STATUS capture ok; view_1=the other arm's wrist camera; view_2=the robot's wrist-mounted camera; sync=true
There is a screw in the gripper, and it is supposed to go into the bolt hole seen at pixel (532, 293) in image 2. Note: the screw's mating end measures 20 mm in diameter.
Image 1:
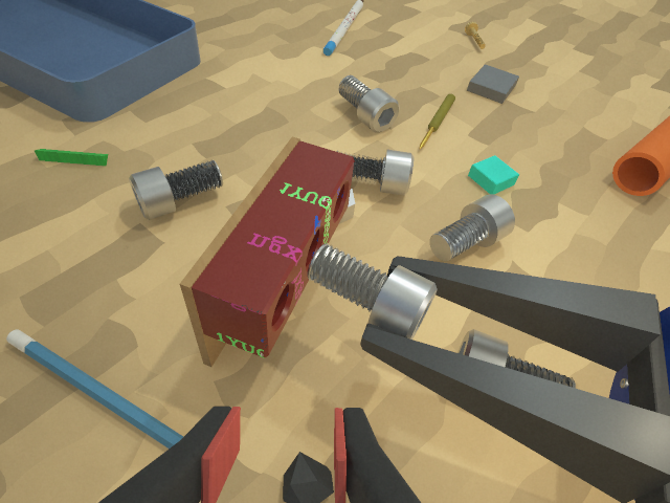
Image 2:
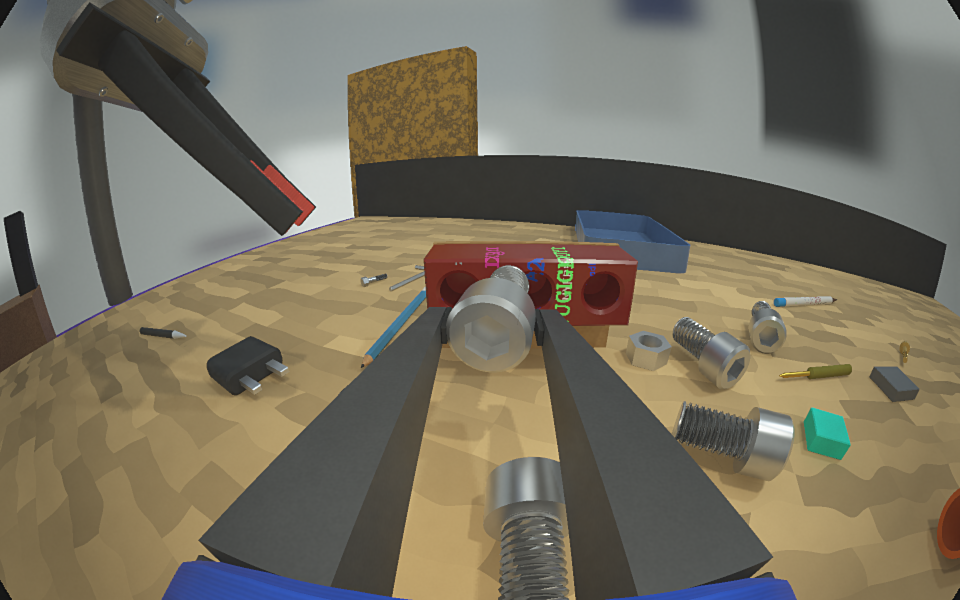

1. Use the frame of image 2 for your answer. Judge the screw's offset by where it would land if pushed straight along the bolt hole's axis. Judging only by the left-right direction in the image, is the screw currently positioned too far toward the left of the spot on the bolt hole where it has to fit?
Yes
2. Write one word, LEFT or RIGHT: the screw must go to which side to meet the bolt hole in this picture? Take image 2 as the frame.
RIGHT
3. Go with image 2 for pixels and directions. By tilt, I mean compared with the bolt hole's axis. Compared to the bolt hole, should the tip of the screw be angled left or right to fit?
Left.
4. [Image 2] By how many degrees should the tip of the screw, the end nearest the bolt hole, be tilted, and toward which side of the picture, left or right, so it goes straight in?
10° to the left
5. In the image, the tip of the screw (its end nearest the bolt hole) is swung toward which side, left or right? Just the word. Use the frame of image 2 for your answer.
right
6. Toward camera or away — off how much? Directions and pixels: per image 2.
9.5 mm toward the camera.
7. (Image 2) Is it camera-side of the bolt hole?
Yes.
